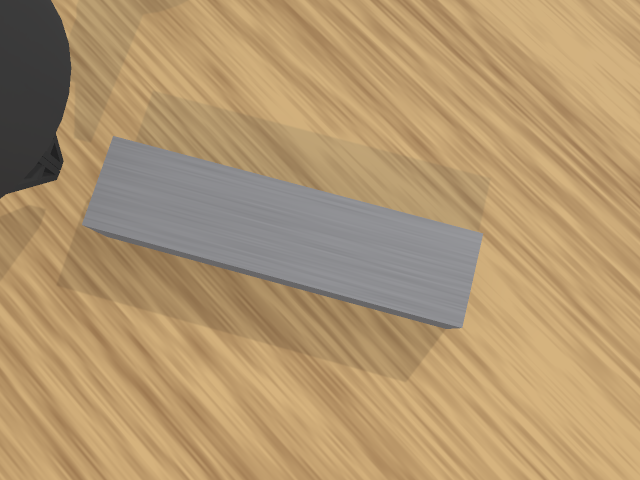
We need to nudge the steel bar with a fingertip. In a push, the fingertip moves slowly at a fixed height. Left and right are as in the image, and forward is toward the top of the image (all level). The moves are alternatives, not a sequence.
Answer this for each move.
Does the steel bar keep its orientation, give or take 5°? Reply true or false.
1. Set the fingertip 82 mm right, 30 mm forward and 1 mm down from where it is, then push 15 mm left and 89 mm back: false
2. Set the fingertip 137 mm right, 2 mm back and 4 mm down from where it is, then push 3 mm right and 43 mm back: false
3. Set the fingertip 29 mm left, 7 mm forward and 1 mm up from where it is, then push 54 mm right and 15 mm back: true
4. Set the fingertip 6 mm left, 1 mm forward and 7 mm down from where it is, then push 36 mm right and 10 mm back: true
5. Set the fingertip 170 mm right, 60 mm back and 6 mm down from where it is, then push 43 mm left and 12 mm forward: true
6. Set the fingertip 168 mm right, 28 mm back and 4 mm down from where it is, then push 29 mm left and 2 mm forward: true
